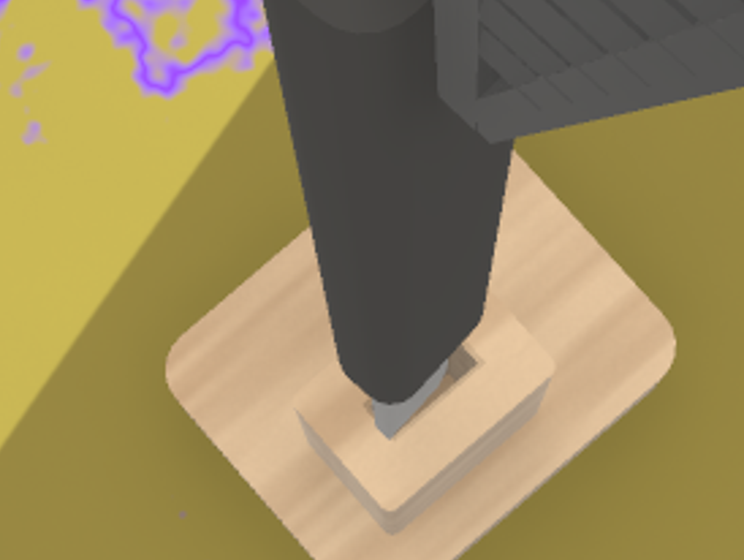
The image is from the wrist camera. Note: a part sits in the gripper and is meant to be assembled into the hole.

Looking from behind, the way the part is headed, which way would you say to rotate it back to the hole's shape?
Clockwise.
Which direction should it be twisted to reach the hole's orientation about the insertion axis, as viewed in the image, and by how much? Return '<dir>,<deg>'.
clockwise,7
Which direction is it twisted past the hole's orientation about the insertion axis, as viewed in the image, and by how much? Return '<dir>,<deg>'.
counterclockwise,7
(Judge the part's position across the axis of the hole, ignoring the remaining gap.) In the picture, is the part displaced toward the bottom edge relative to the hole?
Yes
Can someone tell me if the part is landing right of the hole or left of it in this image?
It's landing left of it.
